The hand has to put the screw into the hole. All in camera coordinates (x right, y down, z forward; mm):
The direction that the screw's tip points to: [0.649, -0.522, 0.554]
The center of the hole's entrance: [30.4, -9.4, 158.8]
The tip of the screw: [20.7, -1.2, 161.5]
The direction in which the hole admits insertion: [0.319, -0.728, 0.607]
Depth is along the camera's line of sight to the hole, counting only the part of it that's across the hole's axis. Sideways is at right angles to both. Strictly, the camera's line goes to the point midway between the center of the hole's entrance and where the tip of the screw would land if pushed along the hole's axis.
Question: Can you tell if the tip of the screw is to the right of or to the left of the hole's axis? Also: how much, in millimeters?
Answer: 7 mm left
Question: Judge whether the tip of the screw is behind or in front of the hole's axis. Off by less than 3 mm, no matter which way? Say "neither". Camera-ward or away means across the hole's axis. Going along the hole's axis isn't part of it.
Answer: behind
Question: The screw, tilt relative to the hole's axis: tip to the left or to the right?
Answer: right
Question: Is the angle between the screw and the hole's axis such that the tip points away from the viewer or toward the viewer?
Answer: away
